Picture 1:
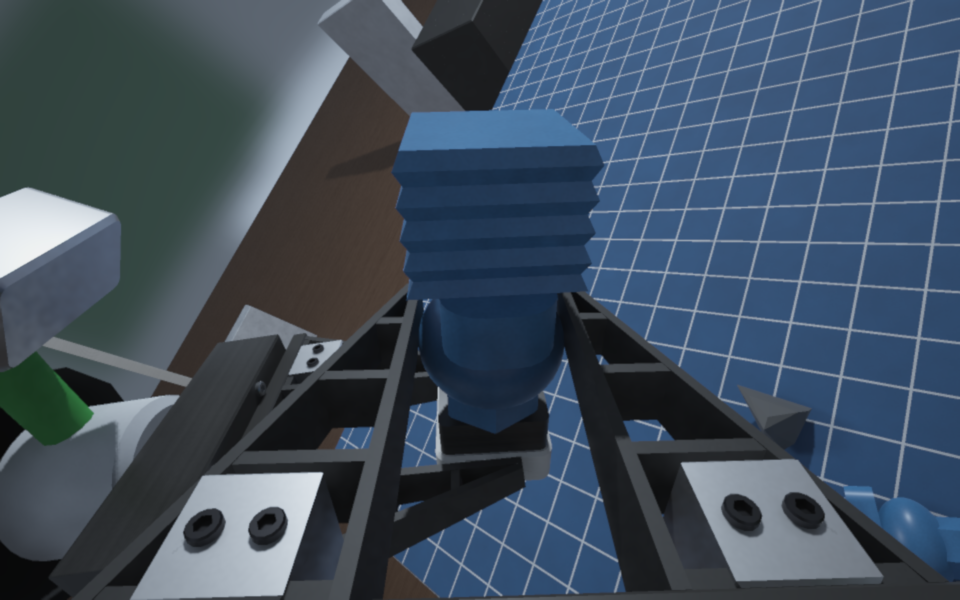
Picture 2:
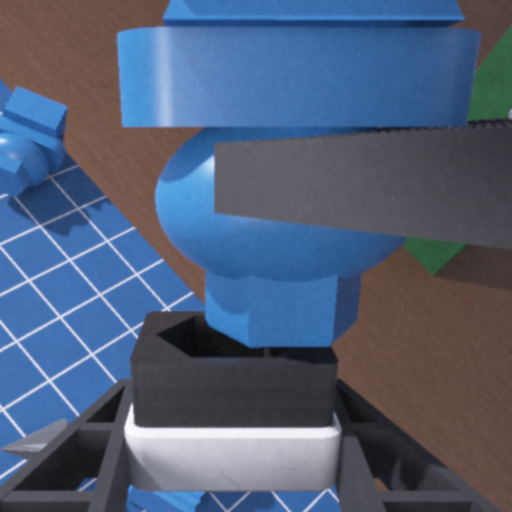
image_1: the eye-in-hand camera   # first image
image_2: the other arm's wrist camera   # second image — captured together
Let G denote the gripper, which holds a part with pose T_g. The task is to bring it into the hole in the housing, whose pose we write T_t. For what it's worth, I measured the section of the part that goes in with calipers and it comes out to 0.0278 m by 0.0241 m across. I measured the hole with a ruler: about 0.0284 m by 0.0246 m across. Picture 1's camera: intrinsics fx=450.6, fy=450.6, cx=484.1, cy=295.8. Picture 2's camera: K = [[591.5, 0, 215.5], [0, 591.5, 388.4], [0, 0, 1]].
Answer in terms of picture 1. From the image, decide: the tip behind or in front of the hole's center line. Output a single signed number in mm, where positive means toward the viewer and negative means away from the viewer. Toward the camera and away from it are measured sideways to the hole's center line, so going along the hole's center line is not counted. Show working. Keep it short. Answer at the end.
Picture 1: tip at (491, 397), hole at (490, 380)
Picture 2: tip at (281, 325), hole at (231, 334)
Let g be the gap along the axis, d the offset away from picture 1's camera, and s the offset to the right in picture 1
s ≈ 0.3 mm
In picture 1 it looks -4.8 mm out along the axis: 0.74 g + 0.67 d = -4.8
In picture 2 it looks 9.1 mm across the axis (right is positive): -1.0 d + 0.04 s = 9.1
Solving: g = 1.7 mm, d = -9.1 mm
=> 9.1
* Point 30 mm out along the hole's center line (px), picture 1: (489, 296)
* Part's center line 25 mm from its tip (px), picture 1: (490, 325)
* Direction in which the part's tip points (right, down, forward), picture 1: [0.01, 0.85, 0.53]
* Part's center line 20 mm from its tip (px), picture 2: (286, 213)
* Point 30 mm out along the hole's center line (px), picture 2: (233, 161)
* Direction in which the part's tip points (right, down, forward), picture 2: [0.00, 0.92, 0.40]
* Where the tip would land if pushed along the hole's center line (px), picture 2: (280, 334)
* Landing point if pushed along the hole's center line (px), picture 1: (491, 401)
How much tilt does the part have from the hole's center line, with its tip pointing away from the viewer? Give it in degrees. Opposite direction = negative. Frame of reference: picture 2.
0
